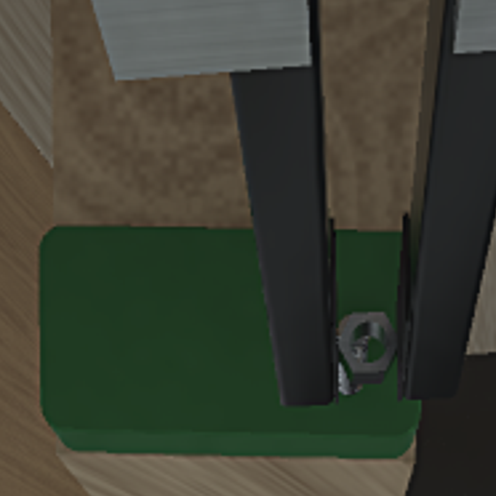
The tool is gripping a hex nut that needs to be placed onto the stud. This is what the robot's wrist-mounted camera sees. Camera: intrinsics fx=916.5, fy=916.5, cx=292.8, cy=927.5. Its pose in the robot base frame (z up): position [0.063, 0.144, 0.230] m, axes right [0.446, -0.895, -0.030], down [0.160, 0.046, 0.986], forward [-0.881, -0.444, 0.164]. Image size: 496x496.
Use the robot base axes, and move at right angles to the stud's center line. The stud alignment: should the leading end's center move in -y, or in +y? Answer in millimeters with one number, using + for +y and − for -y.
2.3
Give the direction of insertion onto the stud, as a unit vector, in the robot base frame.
[-0.88, -0.47, 0.00]
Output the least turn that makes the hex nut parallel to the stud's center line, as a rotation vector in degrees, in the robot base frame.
[1, -1, 0]
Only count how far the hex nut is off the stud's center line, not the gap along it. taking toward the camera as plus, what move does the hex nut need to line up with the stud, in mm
-4.8 mm
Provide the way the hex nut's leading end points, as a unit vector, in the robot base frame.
[-0.88, -0.47, 0.02]
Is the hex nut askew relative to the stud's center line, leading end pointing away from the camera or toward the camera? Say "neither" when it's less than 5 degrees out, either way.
neither
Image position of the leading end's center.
x=367, y=356
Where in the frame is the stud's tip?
x=353, y=330
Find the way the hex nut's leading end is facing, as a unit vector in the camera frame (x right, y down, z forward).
[0.03, -0.14, 0.99]
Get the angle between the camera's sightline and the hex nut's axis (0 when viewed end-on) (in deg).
24.0
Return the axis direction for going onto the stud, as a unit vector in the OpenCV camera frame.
[0.03, -0.16, 0.99]
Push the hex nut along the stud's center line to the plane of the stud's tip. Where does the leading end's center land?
x=366, y=360
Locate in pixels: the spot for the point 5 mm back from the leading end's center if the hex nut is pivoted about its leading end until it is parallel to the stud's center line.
x=368, y=343
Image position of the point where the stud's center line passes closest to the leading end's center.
x=353, y=325
